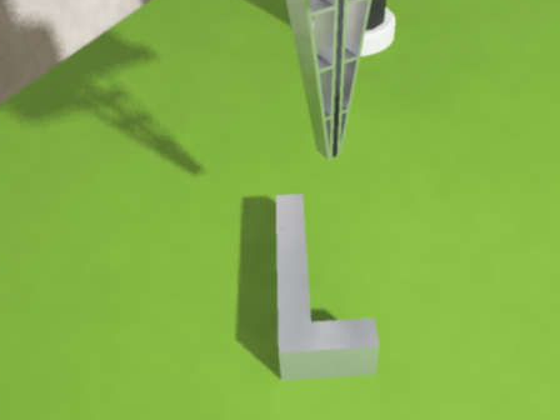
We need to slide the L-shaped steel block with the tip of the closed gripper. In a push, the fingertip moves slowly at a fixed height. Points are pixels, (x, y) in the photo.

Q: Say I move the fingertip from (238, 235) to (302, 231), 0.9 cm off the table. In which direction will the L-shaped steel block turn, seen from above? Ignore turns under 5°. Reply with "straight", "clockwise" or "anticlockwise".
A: clockwise
